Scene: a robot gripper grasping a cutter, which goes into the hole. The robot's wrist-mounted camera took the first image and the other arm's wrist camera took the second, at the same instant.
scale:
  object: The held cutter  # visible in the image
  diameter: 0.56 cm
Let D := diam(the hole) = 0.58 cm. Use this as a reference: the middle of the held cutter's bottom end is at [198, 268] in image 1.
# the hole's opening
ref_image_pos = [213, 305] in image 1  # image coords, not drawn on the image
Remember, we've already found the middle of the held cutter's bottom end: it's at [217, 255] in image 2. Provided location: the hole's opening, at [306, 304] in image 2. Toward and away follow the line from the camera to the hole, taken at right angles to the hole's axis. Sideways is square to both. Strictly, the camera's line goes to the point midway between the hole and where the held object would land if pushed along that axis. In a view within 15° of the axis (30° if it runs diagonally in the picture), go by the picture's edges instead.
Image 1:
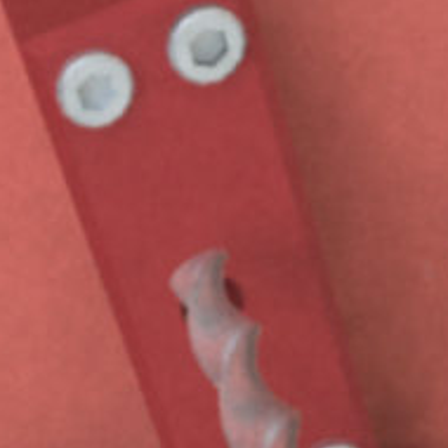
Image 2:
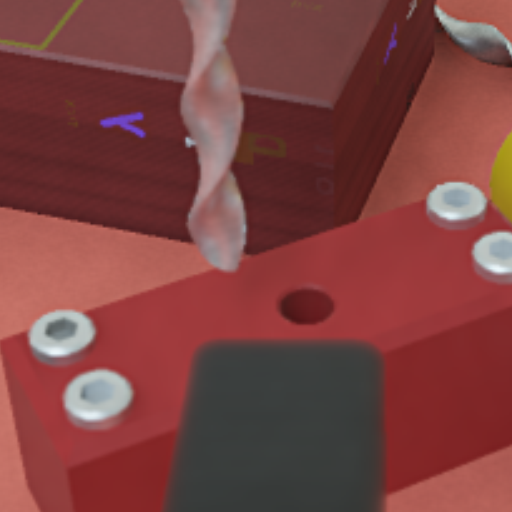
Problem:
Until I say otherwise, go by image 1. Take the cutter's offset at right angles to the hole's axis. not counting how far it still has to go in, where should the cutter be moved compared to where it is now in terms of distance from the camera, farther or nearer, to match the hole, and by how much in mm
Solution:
farther, 10.0 mm
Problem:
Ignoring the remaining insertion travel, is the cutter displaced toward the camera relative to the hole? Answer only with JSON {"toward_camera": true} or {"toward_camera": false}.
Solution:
{"toward_camera": true}
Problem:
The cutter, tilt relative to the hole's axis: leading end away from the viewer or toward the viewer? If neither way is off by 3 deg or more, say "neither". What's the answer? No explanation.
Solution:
neither
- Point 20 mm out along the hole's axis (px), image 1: [262, 406]
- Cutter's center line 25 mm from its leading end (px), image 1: [257, 413]
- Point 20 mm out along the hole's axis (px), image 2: [302, 153]
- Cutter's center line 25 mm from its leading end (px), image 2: [208, 45]
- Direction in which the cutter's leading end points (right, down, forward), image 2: [-0.05, 0.72, 0.69]
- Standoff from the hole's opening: 11.4 mm
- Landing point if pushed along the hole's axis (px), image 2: [224, 339]
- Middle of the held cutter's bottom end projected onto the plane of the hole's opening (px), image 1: [173, 218]
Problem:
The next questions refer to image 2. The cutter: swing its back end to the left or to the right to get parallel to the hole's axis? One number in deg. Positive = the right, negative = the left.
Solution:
-1
